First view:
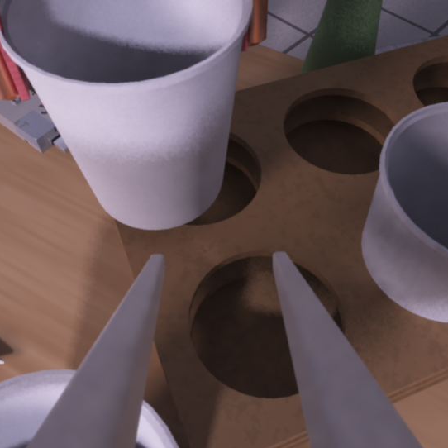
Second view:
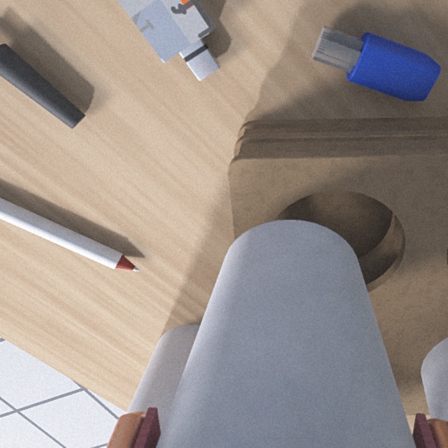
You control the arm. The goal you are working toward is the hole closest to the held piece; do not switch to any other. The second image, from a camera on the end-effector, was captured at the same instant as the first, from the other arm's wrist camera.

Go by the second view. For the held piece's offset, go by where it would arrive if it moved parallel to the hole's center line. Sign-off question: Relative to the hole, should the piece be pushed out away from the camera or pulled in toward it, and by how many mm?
In toward the camera, 2.2 mm
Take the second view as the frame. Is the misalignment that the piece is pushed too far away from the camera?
Yes
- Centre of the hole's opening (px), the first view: x=197, y=171
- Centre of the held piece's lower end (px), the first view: x=158, y=175
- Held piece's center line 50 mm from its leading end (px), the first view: x=139, y=70
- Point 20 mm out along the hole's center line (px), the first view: x=195, y=137
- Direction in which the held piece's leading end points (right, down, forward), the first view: [-0.01, 0.52, 0.85]
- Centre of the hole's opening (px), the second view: x=334, y=249
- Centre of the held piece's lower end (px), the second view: x=291, y=273
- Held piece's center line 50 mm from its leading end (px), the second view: x=287, y=425
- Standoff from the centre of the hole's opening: 8.9 mm
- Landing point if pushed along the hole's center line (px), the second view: x=290, y=256
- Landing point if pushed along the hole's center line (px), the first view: x=161, y=189
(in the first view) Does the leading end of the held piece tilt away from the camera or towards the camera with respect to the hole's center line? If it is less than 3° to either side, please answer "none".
none
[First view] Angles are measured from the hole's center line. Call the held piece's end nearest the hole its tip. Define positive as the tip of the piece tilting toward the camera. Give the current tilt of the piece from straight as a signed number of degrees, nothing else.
-1.9
